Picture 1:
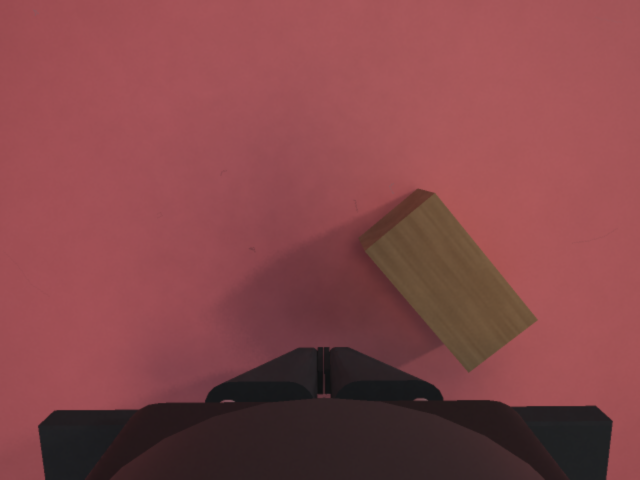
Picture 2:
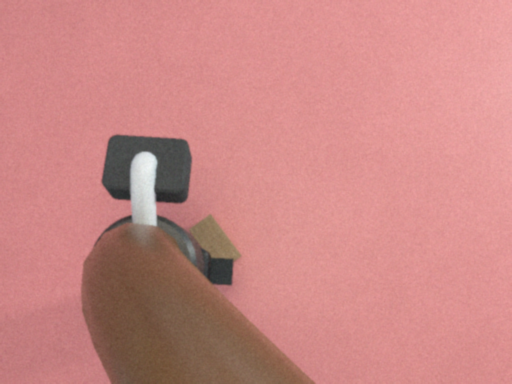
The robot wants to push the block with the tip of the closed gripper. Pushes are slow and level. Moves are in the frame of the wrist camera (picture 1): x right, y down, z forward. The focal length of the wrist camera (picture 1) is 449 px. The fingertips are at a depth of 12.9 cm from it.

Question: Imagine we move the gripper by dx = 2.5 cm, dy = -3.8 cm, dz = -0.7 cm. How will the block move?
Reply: It slides, and turns clockwise by about 55° (seen from above).

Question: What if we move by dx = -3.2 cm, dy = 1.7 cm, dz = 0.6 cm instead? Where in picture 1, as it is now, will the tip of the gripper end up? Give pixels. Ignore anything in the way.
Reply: [215, 409]

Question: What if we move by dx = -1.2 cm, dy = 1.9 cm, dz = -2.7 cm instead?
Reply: [270, 475]

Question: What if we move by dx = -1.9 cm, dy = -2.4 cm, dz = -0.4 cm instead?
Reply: [254, 274]

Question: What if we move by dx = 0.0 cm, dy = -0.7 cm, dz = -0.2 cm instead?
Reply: [324, 333]

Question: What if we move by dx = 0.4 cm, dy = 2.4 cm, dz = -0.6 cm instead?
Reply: [338, 450]

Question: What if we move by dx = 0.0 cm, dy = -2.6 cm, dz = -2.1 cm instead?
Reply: [324, 273]
